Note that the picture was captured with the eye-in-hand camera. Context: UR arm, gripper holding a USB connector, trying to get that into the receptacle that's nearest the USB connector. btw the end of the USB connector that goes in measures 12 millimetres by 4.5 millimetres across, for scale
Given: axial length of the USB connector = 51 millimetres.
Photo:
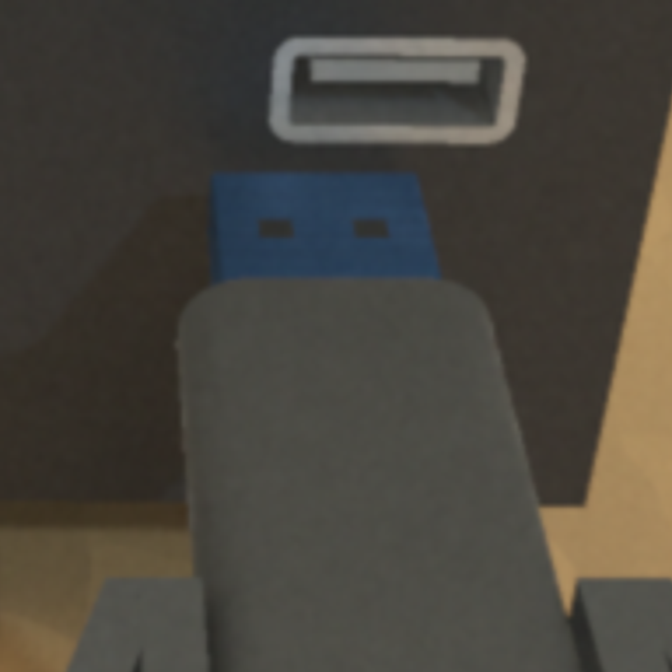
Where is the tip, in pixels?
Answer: [310, 203]

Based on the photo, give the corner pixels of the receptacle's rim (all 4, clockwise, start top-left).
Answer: [292, 53], [507, 55], [496, 127], [287, 125]

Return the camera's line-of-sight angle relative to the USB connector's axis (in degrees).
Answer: 35°

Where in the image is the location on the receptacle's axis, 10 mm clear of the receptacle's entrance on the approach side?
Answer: [415, 184]

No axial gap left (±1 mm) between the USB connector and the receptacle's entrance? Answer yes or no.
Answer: No

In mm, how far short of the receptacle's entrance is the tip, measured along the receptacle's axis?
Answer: 3.5 mm

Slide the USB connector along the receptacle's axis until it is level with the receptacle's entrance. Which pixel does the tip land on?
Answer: [306, 171]

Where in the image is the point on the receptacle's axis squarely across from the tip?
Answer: [402, 122]

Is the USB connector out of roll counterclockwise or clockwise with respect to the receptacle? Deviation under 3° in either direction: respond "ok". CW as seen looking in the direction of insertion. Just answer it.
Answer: ok

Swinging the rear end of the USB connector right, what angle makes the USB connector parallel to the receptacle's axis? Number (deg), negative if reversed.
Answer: -1

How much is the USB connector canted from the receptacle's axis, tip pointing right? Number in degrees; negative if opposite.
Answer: -1

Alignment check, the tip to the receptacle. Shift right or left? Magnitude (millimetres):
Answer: Right, 5.9 mm

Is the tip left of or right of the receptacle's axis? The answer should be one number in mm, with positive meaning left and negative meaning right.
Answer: +5.9

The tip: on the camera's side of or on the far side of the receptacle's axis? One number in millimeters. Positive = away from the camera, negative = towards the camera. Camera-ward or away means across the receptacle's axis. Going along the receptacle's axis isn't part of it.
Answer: +4.3

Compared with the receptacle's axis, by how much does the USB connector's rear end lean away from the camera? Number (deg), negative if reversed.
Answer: +1

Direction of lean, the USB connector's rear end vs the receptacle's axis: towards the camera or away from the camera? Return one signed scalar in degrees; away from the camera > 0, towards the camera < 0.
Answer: +1
